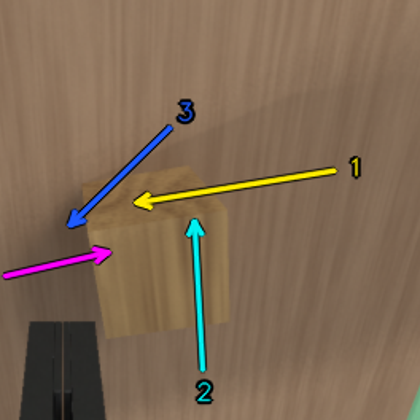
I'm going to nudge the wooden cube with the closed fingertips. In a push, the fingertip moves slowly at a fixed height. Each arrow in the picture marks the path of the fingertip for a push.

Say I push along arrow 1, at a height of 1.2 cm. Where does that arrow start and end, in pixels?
From (334, 170) to (136, 202)

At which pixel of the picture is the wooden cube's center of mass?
(149, 247)

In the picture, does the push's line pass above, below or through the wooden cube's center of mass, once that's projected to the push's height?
Above it

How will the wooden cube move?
It slides, and turns counterclockwise by about 25° (seen from above).
